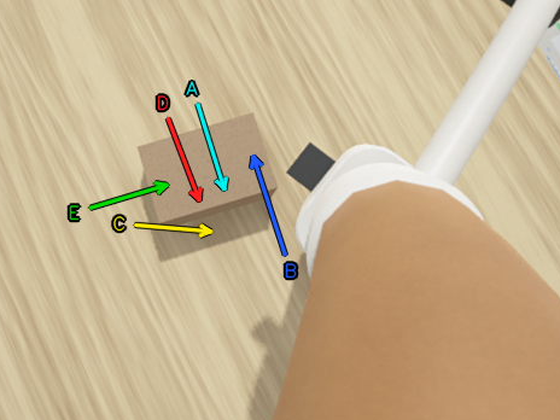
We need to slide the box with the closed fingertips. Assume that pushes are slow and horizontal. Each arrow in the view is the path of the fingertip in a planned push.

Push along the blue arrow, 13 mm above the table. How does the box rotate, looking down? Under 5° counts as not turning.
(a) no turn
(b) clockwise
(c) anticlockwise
c
